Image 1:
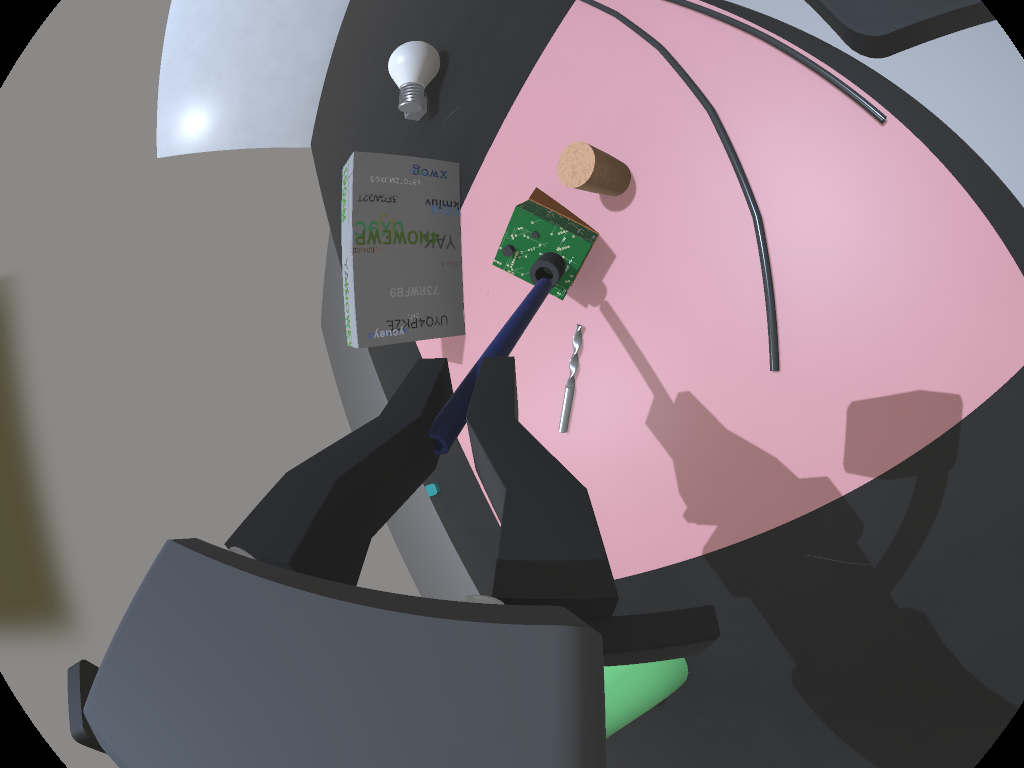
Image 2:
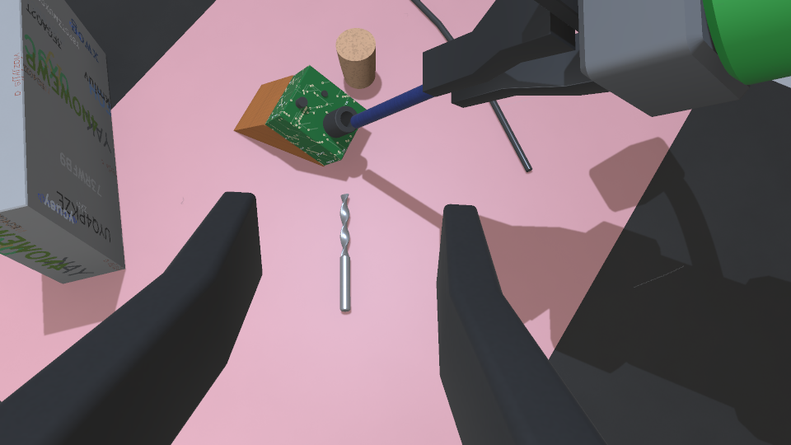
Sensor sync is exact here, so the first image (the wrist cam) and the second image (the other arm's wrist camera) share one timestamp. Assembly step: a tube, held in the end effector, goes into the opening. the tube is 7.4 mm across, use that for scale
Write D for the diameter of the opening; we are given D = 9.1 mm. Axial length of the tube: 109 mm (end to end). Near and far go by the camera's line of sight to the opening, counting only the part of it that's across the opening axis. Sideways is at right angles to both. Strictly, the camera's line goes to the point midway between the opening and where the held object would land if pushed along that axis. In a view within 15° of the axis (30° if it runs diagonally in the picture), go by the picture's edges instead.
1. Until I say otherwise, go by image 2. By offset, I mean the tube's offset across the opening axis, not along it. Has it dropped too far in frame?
Yes
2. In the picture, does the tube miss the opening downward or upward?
It misses downward in the picture.
